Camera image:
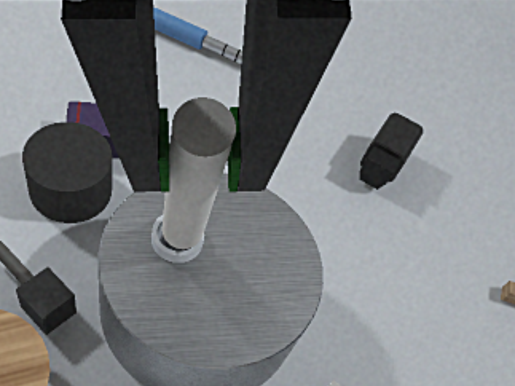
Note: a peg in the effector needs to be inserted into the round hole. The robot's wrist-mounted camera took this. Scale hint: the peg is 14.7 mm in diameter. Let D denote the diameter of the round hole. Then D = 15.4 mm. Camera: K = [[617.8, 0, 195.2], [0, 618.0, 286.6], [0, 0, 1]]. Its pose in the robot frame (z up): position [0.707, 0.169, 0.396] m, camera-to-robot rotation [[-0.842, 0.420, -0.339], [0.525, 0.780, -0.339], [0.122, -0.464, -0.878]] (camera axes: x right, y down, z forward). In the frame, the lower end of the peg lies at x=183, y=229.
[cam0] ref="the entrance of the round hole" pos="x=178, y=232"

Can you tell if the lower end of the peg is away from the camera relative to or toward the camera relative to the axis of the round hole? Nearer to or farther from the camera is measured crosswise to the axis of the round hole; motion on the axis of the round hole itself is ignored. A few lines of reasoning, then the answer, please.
Leading end at x=183, y=229, round hole at x=178, y=232
Gap along the axis ≈ 6.1 mm
Pushed straight in, it lands at x=181, y=238
Its miss has a component of 4.8 px toward the camera
Scale that way ≈ 2.34 px/mm
Offset = 4.8 / 2.34 = 2.1 mm
=> Toward

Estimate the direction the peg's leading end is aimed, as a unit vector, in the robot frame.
[-0.17, -0.21, -0.96]

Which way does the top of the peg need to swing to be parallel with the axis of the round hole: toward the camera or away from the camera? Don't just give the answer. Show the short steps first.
If it were straight, the peg would be seen about 34° from end-on
It's seen about 18° from end-on
Its top leans 34 - 18 = 16° toward the camera, so its leading end points away from the camera
=> Away

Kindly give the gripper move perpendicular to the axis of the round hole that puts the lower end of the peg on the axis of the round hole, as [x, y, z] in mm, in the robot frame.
[-0.3, -2.4, 0.0]

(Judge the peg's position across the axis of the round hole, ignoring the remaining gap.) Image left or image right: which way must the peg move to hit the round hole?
Image left

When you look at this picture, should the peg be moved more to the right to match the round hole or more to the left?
left

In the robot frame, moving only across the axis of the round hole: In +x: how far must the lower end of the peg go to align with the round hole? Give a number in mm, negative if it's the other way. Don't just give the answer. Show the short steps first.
Move right ≈ -1.3 mm, along [-0.76, 0.64, 0.00]
Move away from the camera ≈ 2.0 mm, along [-0.64, -0.76, 0.00]
x: -1.3 × -0.76 + 2.0 × -0.64 = -0.3 mm
=> -0.3
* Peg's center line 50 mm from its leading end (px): x=194, y=173
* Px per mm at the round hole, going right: 2.8
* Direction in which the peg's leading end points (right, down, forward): [-0.08, 0.21, 0.97]
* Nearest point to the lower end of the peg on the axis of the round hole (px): x=180, y=223
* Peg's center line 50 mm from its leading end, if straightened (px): x=201, y=131
